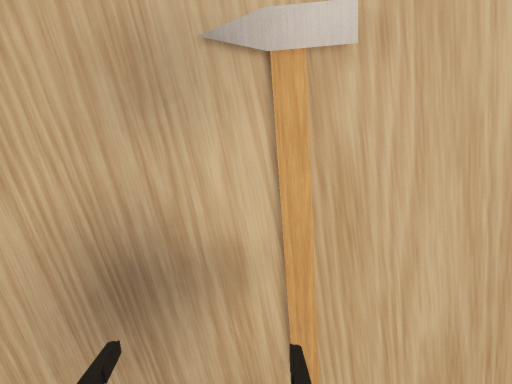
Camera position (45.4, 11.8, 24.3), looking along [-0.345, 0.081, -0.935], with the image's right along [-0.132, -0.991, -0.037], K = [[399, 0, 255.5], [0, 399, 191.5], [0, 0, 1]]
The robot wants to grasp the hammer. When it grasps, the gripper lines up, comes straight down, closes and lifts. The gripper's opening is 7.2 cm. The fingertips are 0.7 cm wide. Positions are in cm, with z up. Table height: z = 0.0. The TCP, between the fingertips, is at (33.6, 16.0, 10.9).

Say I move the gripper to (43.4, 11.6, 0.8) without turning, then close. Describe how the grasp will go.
It's held firmly, and lifts cleanly.
